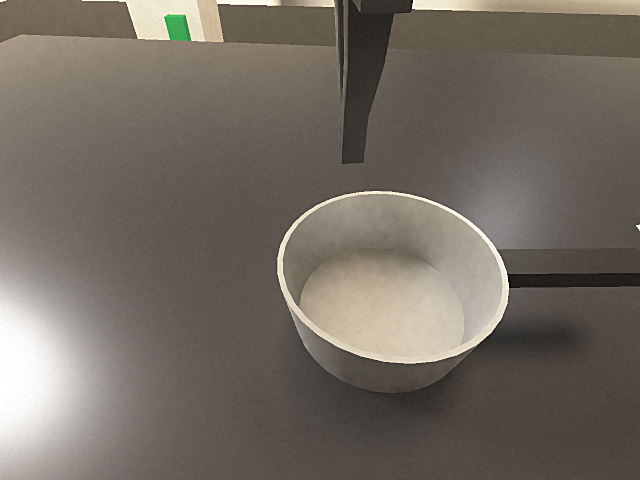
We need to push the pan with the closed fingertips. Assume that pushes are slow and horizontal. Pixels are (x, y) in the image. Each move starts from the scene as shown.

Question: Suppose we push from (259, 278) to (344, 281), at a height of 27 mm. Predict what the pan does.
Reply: It slides along with almost no turn.

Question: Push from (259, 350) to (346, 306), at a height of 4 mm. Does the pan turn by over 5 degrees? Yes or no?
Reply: Yes

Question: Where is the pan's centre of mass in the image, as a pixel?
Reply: (391, 291)

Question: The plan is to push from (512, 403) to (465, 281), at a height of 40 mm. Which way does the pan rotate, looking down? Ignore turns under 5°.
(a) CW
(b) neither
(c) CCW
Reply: c

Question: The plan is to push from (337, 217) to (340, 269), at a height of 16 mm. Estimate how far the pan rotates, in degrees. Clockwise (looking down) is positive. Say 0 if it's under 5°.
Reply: -20

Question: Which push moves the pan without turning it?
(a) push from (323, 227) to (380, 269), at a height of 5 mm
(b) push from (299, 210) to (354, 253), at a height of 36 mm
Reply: (b)

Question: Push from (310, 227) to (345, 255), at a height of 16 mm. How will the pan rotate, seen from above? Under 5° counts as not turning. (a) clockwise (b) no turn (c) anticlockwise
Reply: b

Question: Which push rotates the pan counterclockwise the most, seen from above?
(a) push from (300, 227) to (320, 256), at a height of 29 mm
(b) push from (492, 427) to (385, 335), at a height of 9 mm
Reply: (a)

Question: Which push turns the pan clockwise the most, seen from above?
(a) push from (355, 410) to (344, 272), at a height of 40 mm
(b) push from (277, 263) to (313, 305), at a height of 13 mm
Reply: (a)
